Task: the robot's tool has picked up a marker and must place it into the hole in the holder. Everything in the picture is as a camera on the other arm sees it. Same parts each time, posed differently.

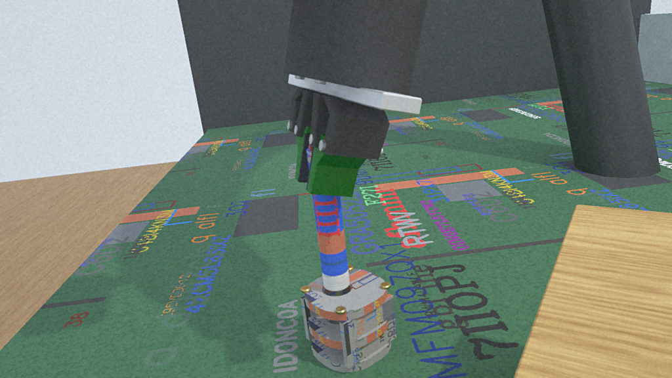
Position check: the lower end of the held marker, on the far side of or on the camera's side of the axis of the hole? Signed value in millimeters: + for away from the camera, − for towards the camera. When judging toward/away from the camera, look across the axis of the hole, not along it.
0
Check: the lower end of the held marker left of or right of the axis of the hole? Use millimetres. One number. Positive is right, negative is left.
0
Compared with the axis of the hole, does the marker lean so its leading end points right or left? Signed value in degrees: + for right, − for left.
0

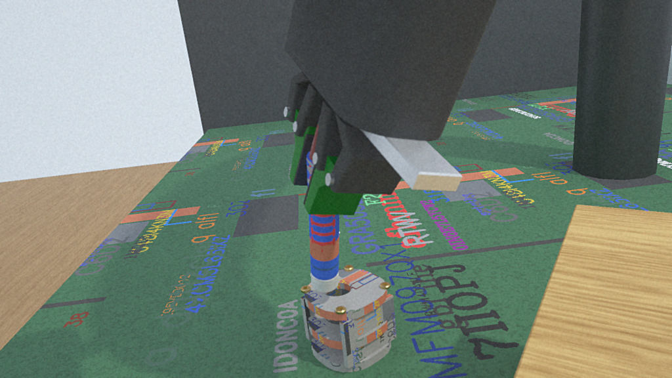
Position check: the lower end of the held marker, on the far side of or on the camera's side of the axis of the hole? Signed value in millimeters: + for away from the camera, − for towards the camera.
-11
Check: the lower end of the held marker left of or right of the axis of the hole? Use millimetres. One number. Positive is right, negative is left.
-6
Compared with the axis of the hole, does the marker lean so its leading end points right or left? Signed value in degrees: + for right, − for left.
-5

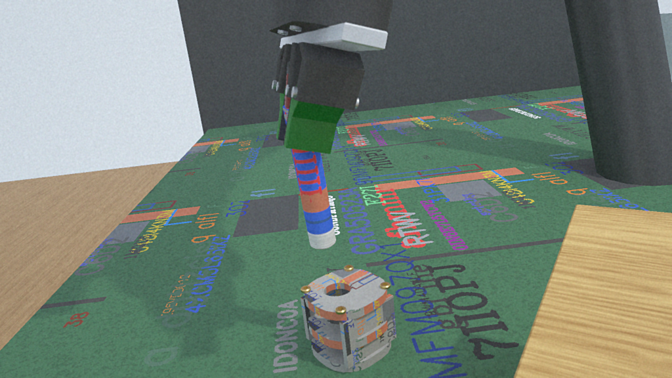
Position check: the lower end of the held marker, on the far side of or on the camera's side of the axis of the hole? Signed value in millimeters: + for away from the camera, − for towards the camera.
6
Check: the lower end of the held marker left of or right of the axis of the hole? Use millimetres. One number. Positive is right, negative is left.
-5
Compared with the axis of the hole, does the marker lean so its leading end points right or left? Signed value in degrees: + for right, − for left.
3

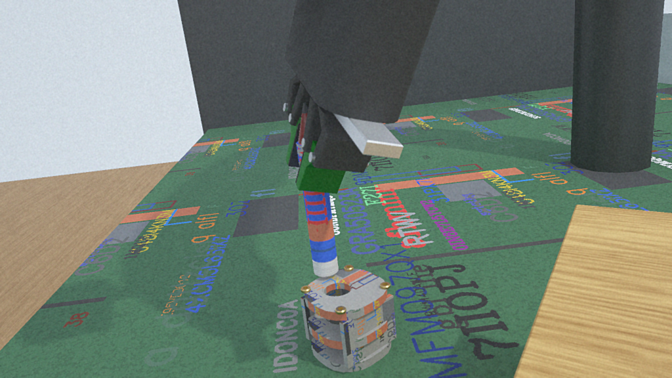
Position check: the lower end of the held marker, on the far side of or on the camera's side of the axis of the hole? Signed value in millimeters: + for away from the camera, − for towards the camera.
16
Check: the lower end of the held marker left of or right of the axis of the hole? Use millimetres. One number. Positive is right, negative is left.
-5
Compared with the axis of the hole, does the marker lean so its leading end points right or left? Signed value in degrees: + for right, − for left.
0

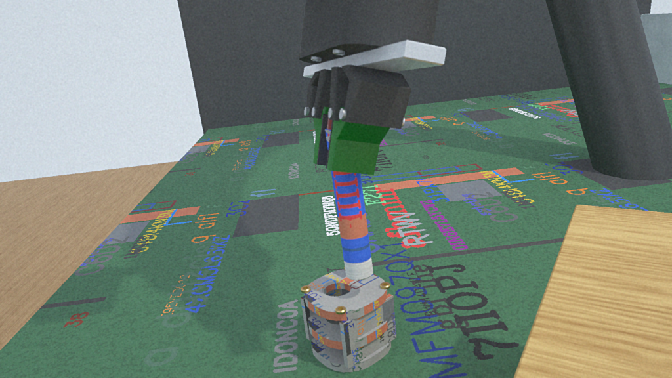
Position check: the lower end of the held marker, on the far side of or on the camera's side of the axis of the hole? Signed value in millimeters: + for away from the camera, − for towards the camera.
-10
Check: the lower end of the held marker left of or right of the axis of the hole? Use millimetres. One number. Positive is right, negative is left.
13
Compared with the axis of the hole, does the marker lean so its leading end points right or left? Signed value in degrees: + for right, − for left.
2

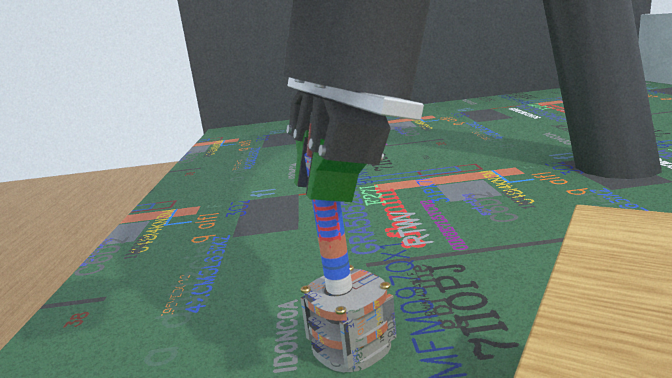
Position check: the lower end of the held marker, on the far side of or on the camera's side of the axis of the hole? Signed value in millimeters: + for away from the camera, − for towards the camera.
-2
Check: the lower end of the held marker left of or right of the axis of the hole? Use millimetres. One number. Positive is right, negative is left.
1
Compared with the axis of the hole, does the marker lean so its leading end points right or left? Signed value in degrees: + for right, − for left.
2

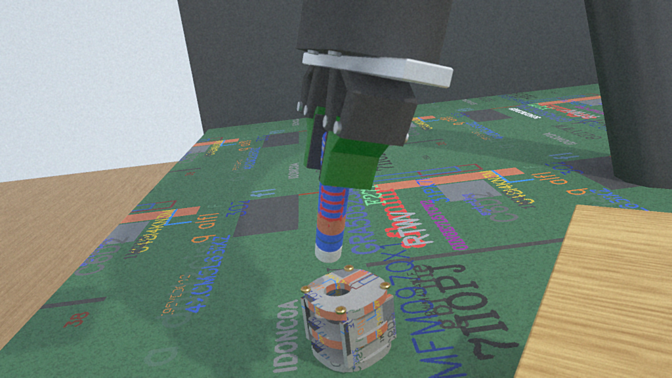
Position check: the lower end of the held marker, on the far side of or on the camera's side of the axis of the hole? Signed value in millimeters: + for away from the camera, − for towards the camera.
3
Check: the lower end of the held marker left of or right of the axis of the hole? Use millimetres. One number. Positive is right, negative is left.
-3
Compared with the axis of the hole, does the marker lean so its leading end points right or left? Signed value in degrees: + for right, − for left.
-8
